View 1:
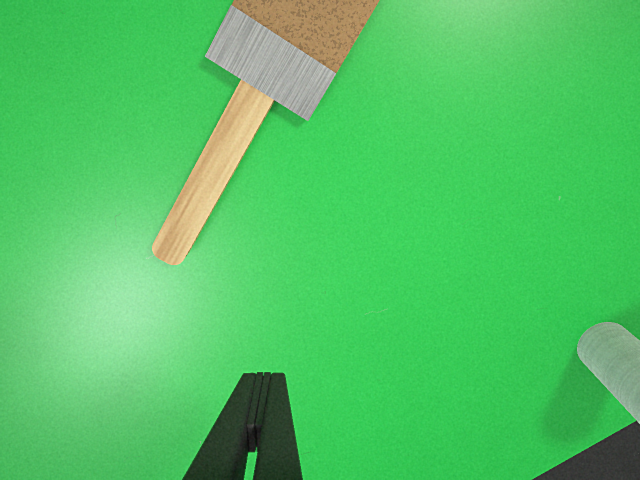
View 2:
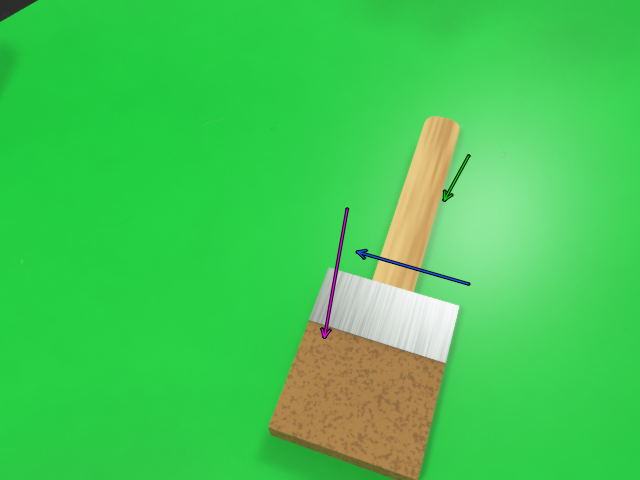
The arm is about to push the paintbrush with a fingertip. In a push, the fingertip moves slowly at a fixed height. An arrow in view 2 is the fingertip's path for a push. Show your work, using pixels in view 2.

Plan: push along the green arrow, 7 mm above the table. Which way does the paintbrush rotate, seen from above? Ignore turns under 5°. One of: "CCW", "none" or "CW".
Center of mass: (388, 302)
Path: (468, 155) to (444, 199)
The line of the push goes through the center of mass.
That leaves almost no lever to turn it.
Answer: none
